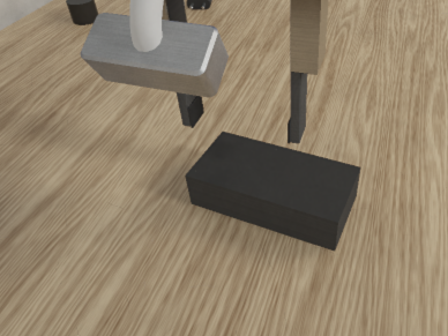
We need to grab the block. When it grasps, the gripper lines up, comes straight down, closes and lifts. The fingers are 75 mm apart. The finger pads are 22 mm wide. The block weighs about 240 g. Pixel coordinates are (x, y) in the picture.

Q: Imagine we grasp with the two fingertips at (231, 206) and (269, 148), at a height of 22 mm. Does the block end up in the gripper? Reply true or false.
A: true
